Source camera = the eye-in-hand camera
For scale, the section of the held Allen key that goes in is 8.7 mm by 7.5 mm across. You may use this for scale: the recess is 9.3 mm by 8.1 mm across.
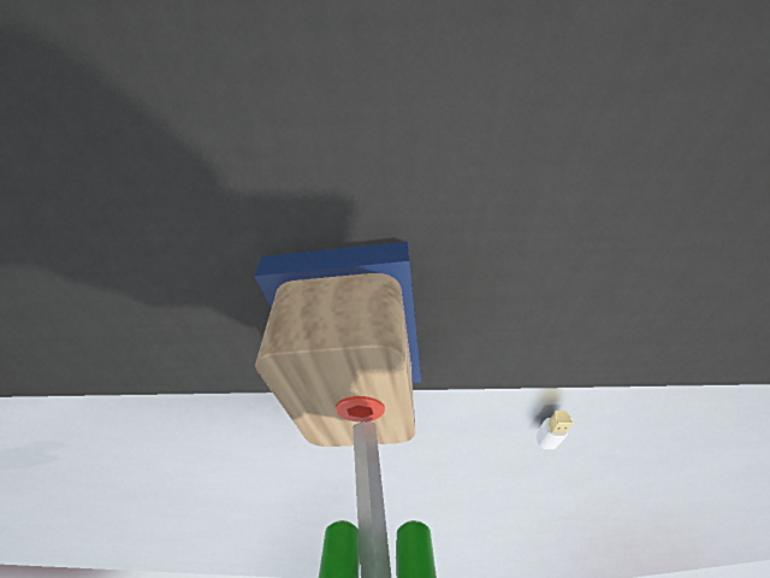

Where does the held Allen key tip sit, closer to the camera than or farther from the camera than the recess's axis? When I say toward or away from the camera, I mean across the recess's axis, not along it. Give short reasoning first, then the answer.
Tip at (364, 426), recess at (360, 411)
Gap along the axis ≈ 2.0 mm
Pushed straight in, it lands at (364, 420)
Its miss has a component of 8.6 px farther from the camera
Scale that way ≈ 1.37 px/mm
Offset = 8.6 / 1.37 = 6.3 mm
Answer: Farther
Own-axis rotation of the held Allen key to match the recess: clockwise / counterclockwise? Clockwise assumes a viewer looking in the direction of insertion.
Counterclockwise
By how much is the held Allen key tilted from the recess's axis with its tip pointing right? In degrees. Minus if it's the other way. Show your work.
Tip at (364, 426)
30 mm back along its center line: (372, 533)
If it were straight, that would be at (360, 536)
The difference has a component of 12.2 px right
At about 3.73 px/mm, that's 12.2 / 3.73 = 3.3 mm
Its tail end leans asin(3.3 / 30) = 6° that way, so its tip points left
Answer: -6
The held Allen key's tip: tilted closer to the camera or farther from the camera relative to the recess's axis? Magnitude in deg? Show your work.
If it were straight, the held Allen key would be seen about 67° from end-on
It's seen about 64° from end-on
Its tail end leans 67 - 64 = 3° closer to the camera, so its tip points farther from the camera
Answer: 3° farther
